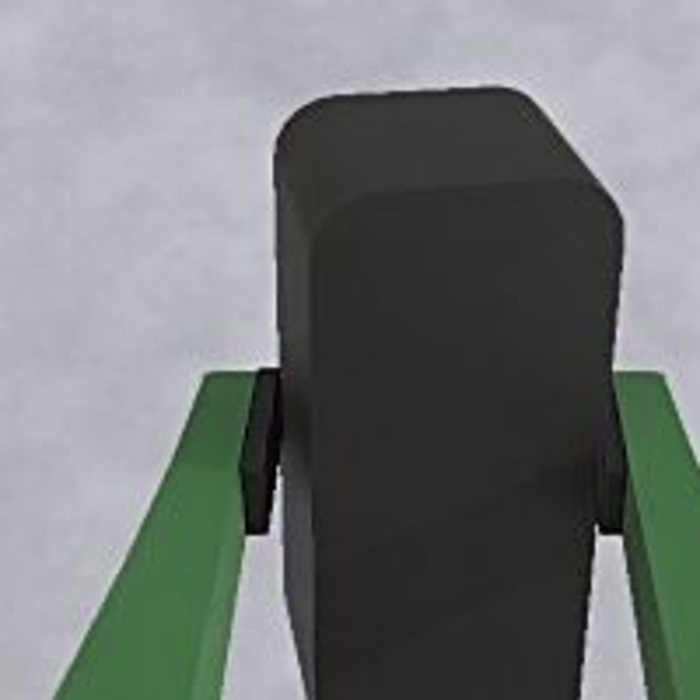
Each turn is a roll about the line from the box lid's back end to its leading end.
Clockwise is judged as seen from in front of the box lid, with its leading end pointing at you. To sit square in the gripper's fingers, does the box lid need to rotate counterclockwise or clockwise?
clockwise
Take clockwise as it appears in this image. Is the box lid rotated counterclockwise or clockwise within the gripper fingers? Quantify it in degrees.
clockwise, 2°
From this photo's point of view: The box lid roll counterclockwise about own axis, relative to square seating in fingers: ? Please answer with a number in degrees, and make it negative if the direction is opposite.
-2
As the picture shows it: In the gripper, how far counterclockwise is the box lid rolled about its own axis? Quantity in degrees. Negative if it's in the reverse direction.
-2
